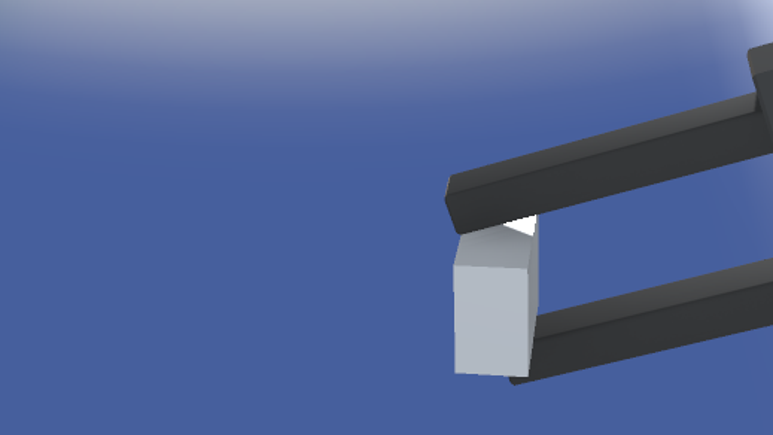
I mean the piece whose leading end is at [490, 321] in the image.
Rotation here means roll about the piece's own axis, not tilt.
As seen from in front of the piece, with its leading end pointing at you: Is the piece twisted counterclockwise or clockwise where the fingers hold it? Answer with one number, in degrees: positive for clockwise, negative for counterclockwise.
18
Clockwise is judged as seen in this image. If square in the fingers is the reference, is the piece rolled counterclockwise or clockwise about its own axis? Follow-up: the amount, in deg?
Clockwise, 18°
